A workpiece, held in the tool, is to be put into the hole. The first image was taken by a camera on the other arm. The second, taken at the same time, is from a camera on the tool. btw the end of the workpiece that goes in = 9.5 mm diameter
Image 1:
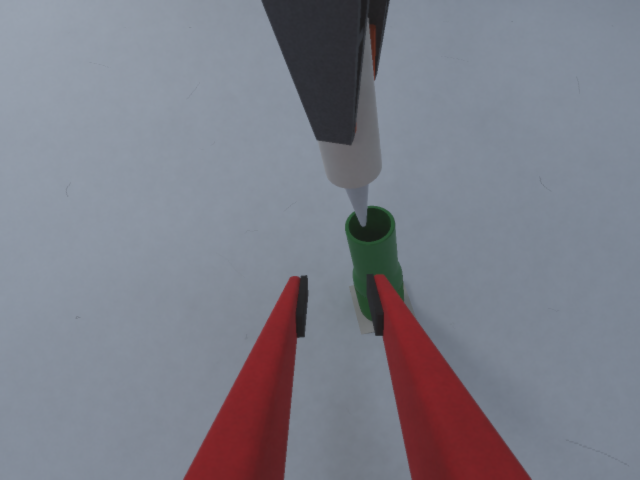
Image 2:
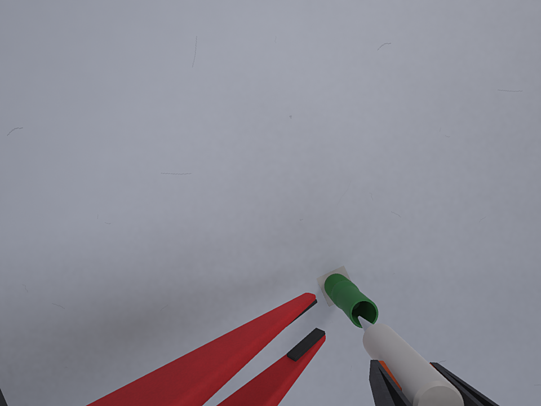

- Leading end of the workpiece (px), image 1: [363, 224]
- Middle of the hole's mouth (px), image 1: [369, 224]
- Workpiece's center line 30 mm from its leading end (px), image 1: [352, 162]
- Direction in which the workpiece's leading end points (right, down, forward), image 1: [0.19, 0.57, 0.80]
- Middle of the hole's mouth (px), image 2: [364, 313]
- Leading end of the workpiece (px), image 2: [359, 317]
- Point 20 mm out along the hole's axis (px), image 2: [377, 327]
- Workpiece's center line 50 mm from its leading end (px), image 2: [402, 366]
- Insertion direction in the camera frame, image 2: [-0.02, 0.04, 1.00]
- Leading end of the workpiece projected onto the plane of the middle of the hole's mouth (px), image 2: [355, 312]
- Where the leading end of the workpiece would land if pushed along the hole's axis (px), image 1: [365, 236]

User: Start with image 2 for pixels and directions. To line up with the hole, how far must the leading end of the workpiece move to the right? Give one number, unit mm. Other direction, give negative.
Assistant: 5.7

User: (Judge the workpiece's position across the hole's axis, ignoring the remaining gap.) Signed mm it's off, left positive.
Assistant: 5.7 mm

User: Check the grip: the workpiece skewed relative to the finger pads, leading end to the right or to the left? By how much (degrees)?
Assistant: 0°

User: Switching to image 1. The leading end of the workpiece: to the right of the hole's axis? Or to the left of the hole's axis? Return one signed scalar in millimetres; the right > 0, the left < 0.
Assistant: -2.2

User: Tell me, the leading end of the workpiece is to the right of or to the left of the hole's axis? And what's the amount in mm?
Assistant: Left, 2.2 mm
